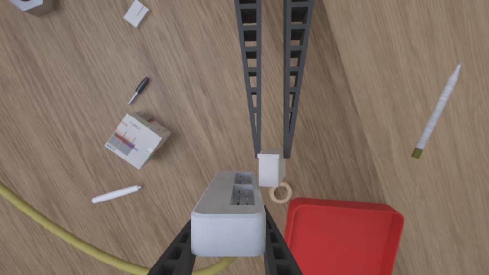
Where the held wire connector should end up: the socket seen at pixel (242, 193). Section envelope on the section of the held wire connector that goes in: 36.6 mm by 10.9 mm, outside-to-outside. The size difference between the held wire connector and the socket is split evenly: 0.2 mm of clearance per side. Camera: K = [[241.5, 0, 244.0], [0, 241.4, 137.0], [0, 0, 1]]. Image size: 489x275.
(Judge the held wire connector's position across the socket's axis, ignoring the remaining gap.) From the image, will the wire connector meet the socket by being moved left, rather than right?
Yes
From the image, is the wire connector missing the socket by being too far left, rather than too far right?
No
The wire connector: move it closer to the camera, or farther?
Closer
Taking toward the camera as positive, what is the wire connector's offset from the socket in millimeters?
-26 mm
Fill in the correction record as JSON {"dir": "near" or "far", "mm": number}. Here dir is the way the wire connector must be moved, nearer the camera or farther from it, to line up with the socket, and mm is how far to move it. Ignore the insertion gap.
{"dir": "near", "mm": 26}
